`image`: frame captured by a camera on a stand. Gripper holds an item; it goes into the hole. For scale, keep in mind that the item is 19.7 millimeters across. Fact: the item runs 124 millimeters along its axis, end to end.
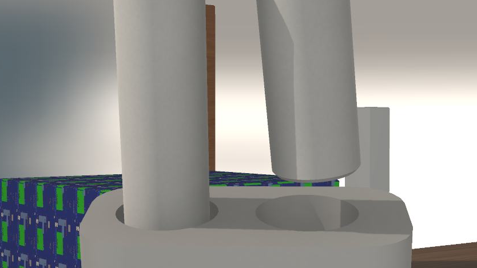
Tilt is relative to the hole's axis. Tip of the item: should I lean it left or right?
Left.
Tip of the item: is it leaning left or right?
Right.
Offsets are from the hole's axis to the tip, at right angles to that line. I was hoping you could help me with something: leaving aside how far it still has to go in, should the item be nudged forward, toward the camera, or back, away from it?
back
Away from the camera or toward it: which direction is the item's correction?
Away from the camera.
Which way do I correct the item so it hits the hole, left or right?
left
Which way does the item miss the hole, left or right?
right
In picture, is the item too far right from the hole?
Yes
